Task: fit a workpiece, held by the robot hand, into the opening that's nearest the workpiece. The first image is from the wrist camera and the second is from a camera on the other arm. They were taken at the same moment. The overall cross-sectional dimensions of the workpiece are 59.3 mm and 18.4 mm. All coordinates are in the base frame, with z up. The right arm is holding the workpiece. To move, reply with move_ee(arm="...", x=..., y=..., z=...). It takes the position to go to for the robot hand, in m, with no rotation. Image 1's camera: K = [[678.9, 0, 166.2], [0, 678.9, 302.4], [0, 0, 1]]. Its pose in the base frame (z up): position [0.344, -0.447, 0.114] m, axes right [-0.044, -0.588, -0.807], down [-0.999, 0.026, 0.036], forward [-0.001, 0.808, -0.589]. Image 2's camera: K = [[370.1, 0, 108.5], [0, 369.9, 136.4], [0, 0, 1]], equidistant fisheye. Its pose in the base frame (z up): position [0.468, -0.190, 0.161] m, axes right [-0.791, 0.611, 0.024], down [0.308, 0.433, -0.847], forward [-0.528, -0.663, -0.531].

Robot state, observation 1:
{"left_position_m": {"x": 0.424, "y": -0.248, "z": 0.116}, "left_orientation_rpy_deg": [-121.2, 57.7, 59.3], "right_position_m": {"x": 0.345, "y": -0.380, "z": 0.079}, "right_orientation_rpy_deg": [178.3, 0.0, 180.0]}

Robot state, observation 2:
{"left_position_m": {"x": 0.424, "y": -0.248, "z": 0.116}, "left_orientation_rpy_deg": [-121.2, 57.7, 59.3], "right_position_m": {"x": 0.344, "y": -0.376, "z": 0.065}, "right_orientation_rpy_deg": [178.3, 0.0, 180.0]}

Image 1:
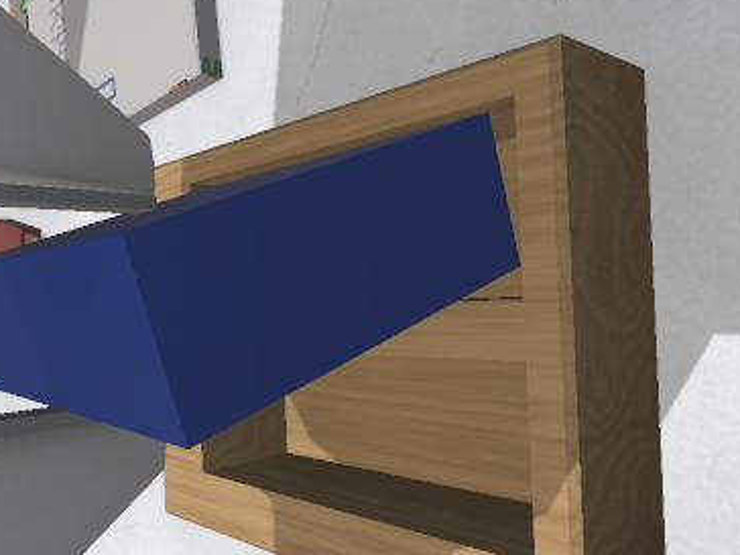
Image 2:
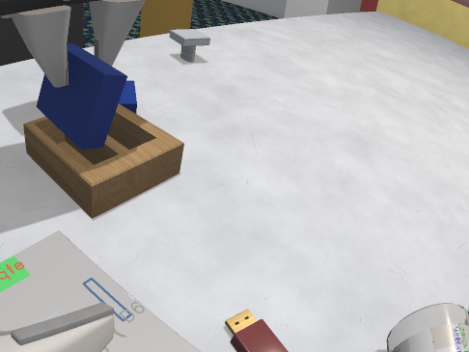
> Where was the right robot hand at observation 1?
{"x": 0.345, "y": -0.380, "z": 0.079}
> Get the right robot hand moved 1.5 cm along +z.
move_ee(arm="right", x=0.344, y=-0.376, z=0.080)
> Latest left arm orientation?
[-121.2, 57.7, 59.3]
